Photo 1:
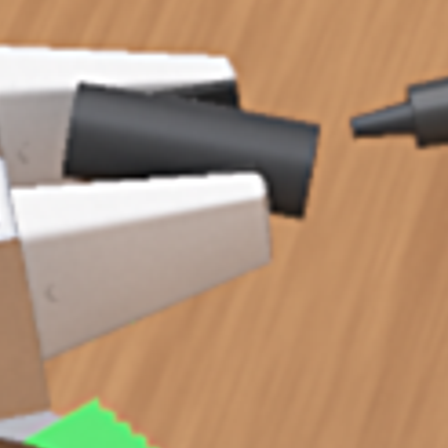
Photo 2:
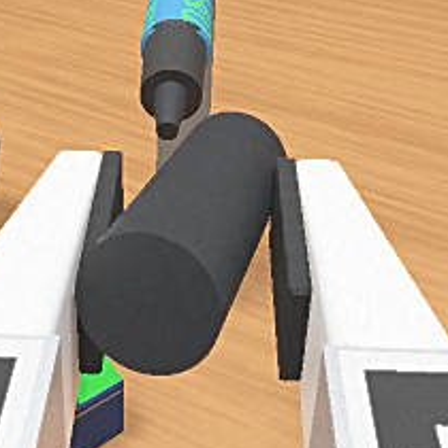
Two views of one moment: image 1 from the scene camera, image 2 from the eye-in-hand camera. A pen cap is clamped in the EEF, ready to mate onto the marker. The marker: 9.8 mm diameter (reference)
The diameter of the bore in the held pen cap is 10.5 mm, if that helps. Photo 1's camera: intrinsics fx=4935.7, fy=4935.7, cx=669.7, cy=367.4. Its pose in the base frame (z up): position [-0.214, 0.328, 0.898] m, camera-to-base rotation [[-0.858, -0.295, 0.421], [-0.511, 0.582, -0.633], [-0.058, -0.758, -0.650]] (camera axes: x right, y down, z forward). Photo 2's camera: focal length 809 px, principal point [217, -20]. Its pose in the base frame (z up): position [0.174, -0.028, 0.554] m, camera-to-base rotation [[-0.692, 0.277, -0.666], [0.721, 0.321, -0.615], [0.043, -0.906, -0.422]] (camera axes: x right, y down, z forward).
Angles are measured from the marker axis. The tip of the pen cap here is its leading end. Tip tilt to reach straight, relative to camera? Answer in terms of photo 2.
15° toward the camera.
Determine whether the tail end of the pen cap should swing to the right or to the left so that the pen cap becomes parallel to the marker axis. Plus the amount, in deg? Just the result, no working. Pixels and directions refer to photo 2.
right, 15 deg
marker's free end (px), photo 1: [351, 128]
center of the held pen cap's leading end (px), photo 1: [312, 172]
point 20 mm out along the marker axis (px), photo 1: [205, 155]
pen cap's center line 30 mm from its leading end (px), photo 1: [90, 132]
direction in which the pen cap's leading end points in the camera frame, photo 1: [0.98, 0.18, 0.09]
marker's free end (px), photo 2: [167, 131]
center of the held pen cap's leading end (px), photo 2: [235, 161]
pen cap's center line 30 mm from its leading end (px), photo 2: [156, 288]
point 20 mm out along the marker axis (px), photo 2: [155, 239]
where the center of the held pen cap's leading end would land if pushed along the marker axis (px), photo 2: [234, 129]
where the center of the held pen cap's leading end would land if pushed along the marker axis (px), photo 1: [362, 163]
